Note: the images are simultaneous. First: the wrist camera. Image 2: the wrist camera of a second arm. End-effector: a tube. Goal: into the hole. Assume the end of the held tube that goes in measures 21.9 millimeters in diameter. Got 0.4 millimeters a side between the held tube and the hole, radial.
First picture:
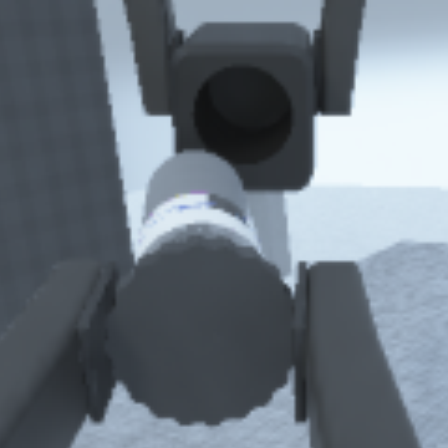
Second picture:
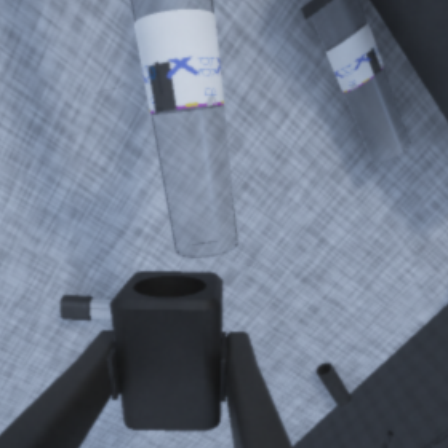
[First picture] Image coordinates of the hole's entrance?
[243, 115]

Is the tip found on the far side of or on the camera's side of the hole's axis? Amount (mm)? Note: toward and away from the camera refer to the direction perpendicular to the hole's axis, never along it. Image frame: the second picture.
far side, 15.8 mm

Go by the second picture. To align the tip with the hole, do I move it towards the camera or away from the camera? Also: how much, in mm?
towards, 15.8 mm

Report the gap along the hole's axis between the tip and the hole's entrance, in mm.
8.0 mm

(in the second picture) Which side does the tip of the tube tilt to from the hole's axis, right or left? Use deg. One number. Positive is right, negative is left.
7

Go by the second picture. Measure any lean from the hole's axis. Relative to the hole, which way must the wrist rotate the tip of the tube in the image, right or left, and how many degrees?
Left, 7 degrees

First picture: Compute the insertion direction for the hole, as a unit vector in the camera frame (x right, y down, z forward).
[-0.04, -0.39, 0.92]

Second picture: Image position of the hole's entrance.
[170, 285]

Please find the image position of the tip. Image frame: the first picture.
[195, 198]

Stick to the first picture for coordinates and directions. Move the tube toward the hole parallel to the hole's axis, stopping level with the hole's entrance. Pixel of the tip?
[199, 188]

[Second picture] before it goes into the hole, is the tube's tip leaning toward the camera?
no

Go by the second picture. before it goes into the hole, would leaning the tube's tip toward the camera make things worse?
no

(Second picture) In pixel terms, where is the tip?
[207, 249]

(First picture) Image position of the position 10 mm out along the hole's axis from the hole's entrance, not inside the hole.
[240, 125]

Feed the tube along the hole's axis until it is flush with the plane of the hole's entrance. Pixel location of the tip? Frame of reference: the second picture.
[207, 271]

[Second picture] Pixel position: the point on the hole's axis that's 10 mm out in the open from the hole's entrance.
[168, 254]
